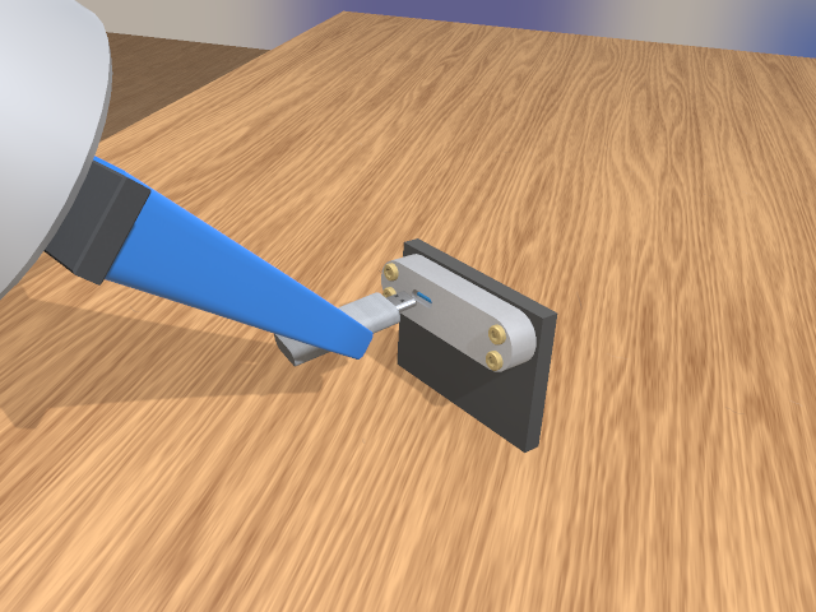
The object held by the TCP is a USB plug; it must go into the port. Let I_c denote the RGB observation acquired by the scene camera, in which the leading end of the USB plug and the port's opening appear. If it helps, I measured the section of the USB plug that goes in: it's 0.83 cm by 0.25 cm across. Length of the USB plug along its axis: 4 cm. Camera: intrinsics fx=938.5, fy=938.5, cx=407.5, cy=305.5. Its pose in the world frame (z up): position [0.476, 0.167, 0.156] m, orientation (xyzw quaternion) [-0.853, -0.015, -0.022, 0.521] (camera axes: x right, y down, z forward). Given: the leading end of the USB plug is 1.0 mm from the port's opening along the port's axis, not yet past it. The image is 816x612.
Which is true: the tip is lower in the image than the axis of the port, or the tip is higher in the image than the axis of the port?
higher

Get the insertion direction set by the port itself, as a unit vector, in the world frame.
[0.78, 0.63, 0.00]

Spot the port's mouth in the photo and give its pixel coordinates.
[421, 298]

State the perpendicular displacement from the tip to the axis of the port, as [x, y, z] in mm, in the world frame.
[2.5, -3.1, 1.2]

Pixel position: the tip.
[410, 297]

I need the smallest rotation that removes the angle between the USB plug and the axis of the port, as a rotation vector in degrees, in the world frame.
[-8, 10, 10]

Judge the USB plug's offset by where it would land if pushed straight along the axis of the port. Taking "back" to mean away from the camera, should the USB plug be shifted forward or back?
forward

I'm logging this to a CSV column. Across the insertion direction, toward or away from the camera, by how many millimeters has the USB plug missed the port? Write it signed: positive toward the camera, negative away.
-4.0

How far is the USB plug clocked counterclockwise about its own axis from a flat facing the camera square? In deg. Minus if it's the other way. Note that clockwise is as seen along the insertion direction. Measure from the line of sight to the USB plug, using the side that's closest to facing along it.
-31

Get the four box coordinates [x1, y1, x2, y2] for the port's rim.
[412, 289, 432, 308]

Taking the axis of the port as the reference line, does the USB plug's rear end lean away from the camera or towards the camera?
away

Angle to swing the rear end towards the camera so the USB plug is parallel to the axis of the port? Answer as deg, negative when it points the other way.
16

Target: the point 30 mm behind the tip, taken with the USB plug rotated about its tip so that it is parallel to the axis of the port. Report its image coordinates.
[324, 324]

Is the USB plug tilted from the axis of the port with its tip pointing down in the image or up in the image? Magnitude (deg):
up, 5 degrees

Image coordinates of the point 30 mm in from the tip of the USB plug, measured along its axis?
[316, 336]
